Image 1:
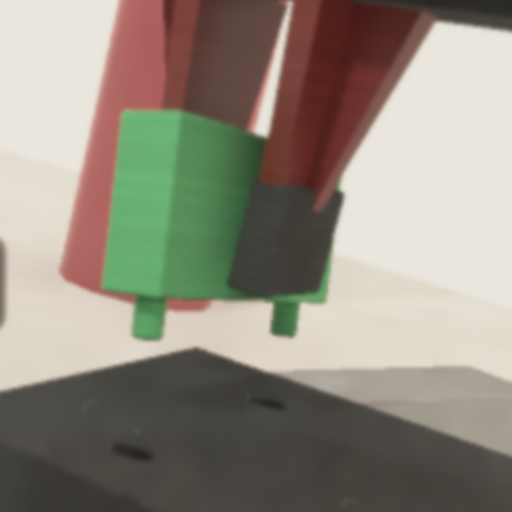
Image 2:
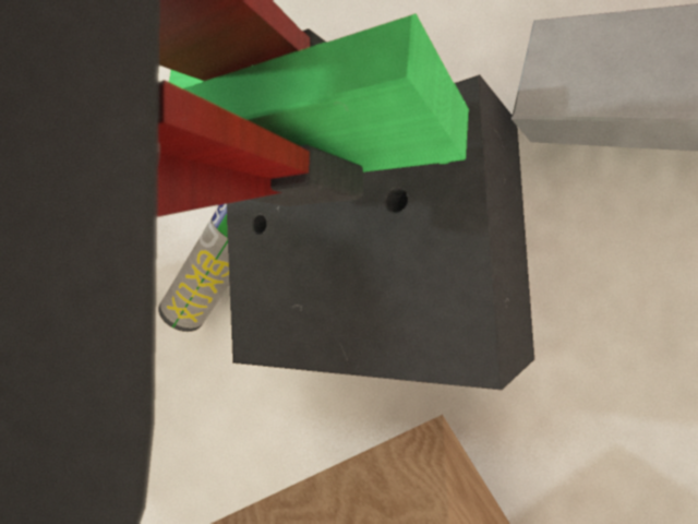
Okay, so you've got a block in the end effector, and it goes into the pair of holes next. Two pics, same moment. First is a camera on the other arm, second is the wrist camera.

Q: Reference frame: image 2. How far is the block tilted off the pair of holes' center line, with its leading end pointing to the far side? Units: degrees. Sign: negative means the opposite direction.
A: 1

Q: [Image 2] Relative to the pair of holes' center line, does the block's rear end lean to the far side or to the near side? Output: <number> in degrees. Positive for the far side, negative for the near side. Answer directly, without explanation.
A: -1

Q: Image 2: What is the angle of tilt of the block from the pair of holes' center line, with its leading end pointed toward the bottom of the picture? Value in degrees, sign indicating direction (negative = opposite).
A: 10

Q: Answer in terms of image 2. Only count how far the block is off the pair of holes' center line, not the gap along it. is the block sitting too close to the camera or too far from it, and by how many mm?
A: too close to the camera, 12.6 mm

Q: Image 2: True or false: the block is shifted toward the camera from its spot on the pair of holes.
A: True

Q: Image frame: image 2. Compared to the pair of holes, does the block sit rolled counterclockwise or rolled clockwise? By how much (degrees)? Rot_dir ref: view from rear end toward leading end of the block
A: Clockwise, 4°

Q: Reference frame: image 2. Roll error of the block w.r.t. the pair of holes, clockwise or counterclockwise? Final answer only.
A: Clockwise

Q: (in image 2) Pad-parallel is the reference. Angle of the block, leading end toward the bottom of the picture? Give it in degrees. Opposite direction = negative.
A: 10
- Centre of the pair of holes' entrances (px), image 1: [207, 424]
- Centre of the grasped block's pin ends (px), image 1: [221, 338]
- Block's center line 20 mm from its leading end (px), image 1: [235, 217]
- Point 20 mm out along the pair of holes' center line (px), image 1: [239, 297]
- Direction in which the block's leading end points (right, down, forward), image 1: [-0.11, 0.99, 0.06]
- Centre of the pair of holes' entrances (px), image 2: [319, 213]
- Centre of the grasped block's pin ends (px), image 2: [346, 166]
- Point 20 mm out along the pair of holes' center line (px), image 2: [266, 204]
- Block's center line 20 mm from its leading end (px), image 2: [294, 128]
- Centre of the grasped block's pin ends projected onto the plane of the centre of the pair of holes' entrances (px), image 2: [368, 174]
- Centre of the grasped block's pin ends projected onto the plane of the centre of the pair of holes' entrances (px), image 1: [207, 393]

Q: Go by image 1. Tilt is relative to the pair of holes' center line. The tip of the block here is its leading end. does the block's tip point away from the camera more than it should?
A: no
